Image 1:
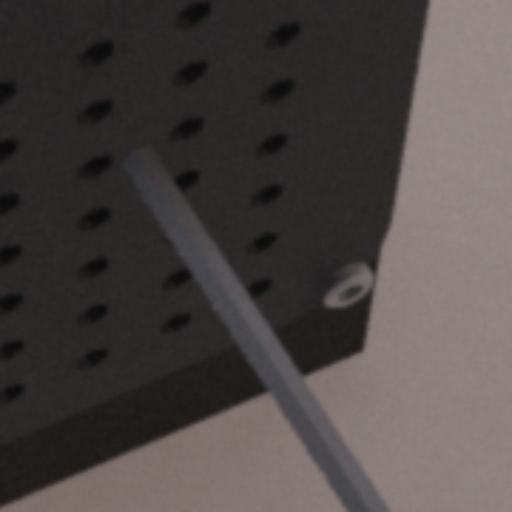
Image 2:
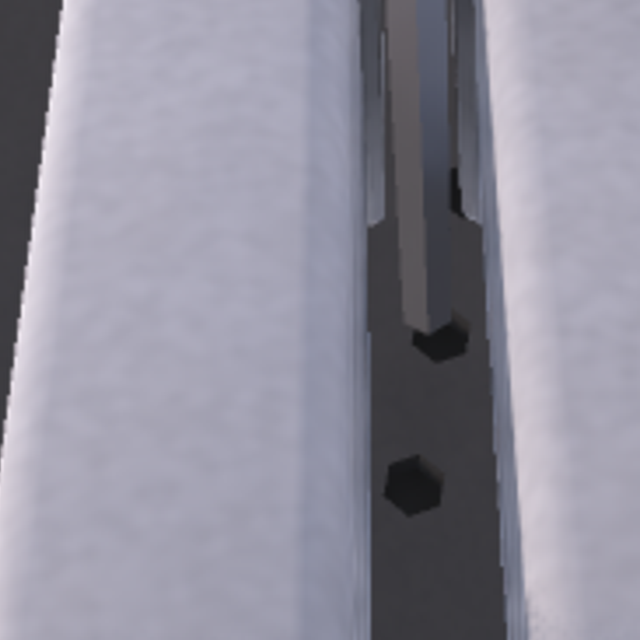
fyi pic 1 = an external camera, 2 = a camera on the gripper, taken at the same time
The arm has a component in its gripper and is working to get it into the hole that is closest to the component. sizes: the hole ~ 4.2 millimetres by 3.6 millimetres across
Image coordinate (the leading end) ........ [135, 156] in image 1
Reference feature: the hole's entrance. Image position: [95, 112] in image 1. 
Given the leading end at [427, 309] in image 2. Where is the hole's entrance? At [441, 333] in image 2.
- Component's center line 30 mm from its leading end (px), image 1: [307, 419]
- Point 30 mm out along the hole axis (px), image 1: [243, 379]
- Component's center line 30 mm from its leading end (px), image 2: [419, 105]
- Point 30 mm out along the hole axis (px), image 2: [471, 147]
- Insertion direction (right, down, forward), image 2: [-0.06, 0.52, 0.85]
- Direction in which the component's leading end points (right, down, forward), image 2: [0.01, 0.54, 0.84]
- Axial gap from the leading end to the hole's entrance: 6.1 mm
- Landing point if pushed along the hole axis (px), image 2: [422, 343]
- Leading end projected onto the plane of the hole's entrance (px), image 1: [106, 103]
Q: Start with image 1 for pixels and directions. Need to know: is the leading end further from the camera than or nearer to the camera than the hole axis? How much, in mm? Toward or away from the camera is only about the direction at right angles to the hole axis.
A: Nearer, 0.6 mm
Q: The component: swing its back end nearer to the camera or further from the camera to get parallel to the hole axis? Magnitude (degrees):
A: Nearer, 1°
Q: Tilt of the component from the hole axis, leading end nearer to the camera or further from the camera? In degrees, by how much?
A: Nearer, 1°
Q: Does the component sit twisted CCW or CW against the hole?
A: It sits twisted 12° CCW.
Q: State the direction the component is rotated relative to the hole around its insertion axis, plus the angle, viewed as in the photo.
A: counterclockwise, 12°
